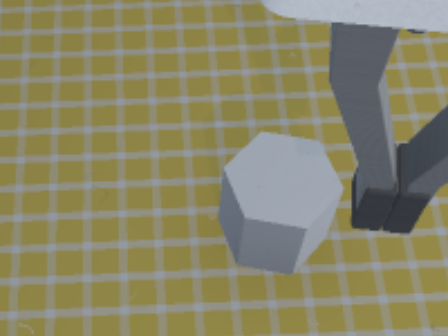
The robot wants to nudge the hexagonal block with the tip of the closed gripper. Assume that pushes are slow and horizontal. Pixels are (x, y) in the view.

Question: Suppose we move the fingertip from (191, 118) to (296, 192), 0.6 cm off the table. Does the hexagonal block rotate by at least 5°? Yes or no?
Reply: Yes

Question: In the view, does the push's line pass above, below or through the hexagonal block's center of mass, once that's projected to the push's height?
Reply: Above it

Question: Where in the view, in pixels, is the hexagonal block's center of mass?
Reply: (276, 204)

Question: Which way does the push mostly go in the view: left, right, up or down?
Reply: right
